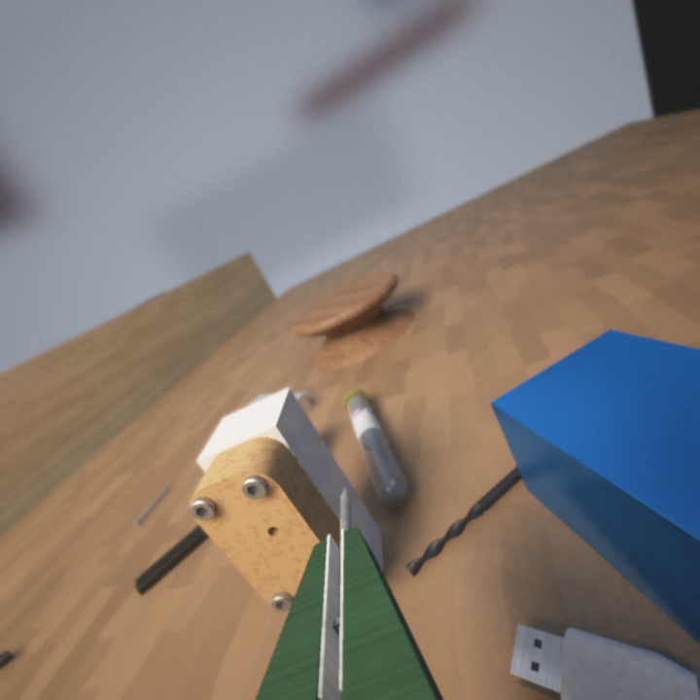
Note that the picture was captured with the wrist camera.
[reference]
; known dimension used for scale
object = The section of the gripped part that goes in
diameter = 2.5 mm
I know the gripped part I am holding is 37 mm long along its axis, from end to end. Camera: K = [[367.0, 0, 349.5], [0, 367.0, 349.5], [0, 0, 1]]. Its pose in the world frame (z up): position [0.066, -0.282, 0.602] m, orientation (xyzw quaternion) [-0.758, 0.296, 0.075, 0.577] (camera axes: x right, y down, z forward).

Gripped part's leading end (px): [345, 487]
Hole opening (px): [274, 531]
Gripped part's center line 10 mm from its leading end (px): [345, 514]
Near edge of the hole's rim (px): [274, 527]
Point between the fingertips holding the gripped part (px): [345, 546]
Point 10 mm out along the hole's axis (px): [266, 563]
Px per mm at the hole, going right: 3.5
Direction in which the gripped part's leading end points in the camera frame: [-0.02, -0.26, 0.97]
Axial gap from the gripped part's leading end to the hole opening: 4 mm
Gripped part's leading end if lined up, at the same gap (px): [270, 545]
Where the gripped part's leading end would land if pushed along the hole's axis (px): [346, 475]

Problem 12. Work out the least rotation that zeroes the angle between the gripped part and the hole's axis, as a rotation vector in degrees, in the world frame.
[5, -2, -5]

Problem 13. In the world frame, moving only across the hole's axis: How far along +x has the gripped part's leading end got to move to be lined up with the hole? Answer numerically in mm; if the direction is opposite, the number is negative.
-25

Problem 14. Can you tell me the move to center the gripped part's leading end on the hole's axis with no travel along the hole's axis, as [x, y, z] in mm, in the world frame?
[-25.1, 11.6, -8.7]

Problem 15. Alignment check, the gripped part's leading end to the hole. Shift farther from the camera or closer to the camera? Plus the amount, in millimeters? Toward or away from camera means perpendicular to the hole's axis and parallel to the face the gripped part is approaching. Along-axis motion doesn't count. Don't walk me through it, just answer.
23 mm farther

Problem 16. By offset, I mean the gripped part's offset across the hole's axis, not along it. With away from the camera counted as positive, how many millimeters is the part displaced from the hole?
-23 mm

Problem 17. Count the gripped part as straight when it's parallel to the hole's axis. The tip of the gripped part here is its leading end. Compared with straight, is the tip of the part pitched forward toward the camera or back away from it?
The tip is pitched back away from the camera.

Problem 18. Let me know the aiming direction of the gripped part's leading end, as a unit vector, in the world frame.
[0.35, 0.93, -0.09]

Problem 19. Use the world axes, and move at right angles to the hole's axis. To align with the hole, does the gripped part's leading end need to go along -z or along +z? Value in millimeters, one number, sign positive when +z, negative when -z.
-9
